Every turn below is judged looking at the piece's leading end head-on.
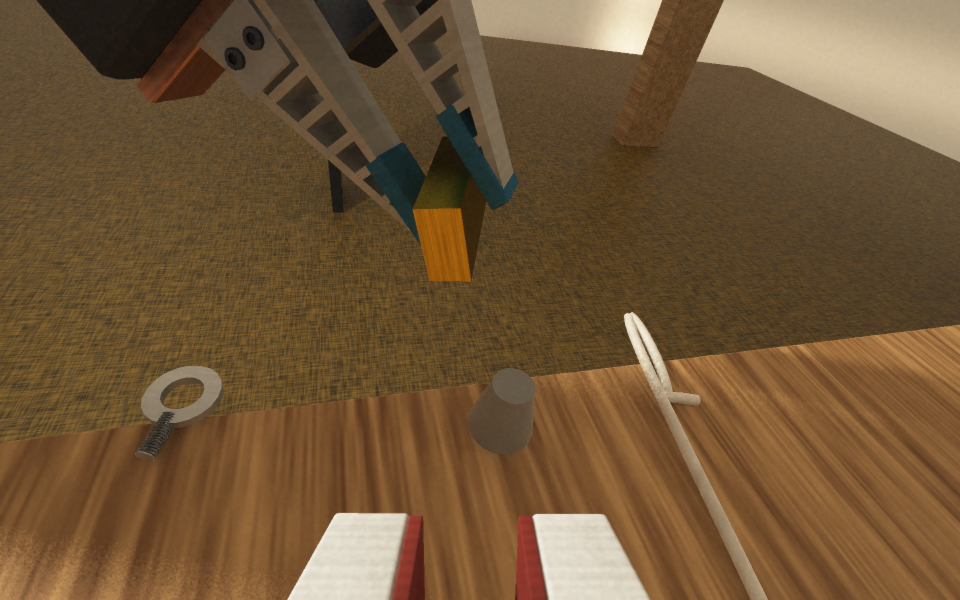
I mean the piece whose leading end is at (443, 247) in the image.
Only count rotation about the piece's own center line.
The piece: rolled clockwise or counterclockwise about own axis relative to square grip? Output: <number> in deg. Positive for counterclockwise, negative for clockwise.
-29
